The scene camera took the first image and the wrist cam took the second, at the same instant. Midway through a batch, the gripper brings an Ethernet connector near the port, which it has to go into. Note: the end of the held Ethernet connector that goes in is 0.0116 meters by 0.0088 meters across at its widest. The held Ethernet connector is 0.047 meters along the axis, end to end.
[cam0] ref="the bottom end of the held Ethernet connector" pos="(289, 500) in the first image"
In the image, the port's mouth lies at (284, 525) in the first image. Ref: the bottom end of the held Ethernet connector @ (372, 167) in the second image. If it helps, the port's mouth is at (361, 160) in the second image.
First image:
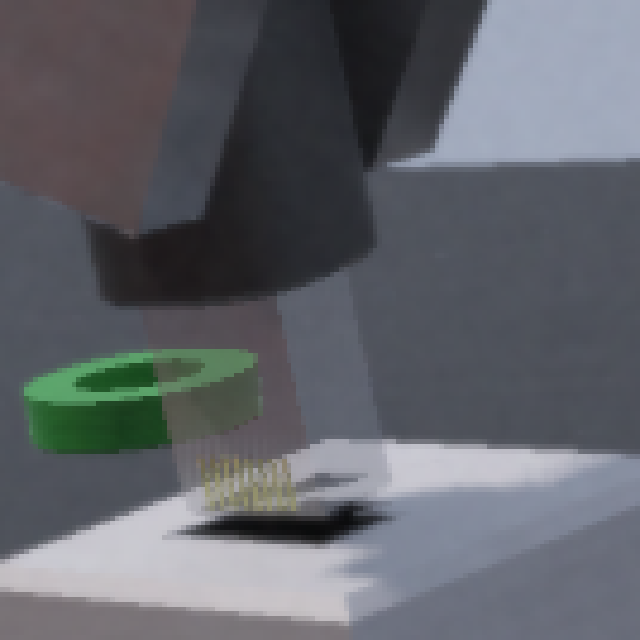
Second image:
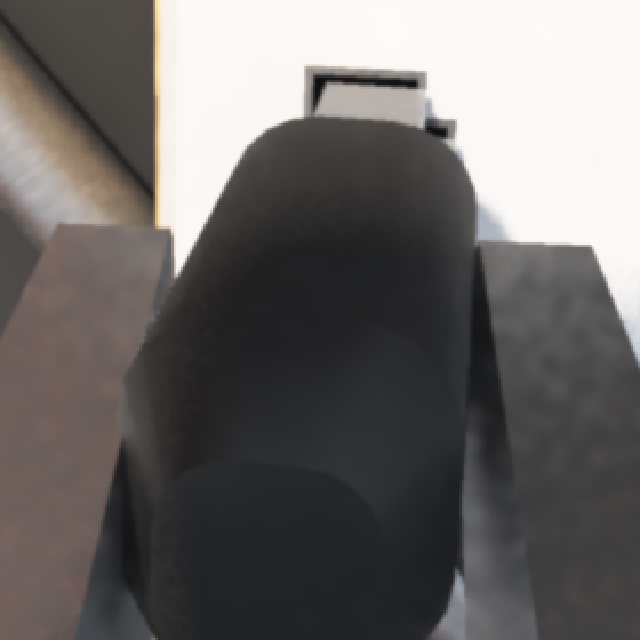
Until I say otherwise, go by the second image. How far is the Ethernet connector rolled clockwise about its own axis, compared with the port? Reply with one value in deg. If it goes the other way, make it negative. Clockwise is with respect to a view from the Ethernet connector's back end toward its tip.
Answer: 0

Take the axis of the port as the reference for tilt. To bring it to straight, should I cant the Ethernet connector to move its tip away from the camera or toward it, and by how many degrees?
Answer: Tip toward the camera, 2°

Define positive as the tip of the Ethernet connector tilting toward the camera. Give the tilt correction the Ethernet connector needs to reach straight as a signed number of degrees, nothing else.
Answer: 2
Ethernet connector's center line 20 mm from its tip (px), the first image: (222, 200)
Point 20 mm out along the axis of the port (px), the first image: (240, 219)
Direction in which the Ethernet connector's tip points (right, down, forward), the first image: [0.25, 0.95, 0.19]
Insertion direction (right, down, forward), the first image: [0.18, 0.97, 0.18]
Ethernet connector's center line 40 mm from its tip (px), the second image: (291, 481)
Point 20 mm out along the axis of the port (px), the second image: (352, 289)
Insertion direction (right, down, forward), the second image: [0.04, -0.35, 0.94]
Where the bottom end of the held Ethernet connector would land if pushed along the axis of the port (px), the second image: (373, 159)
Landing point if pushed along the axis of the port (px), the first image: (292, 522)

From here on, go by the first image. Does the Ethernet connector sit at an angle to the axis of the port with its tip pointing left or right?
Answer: Right

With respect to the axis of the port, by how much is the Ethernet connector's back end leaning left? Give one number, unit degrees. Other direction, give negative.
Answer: 4

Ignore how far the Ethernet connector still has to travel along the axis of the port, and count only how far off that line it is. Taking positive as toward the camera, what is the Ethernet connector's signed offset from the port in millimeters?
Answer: -1 mm

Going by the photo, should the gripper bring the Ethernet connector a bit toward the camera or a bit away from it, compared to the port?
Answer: A bit toward the camera, 1 mm.
